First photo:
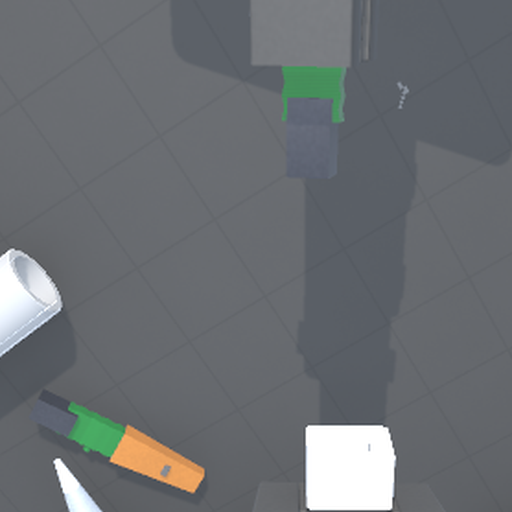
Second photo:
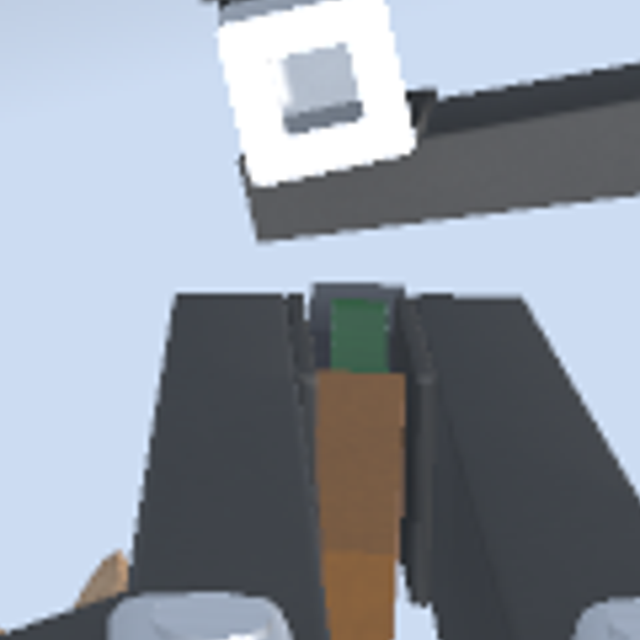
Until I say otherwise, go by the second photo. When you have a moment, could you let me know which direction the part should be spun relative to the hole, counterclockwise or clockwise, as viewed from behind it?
Counterclockwise
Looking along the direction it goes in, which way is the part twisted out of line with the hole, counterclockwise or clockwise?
It's twisted 14° clockwise out of line.
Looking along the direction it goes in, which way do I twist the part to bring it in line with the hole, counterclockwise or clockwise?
Twist it 14° counterclockwise.
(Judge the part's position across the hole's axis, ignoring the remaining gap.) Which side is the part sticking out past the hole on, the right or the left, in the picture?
right
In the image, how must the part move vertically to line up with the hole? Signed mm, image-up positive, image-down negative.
+6.5 mm
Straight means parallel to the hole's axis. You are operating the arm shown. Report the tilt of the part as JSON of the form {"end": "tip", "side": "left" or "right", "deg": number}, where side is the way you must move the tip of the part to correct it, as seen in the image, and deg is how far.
{"end": "tip", "side": "left", "deg": 2}
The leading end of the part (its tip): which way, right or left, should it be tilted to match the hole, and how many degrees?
Left, 2°
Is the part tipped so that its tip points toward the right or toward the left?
Its tip points toward the right.
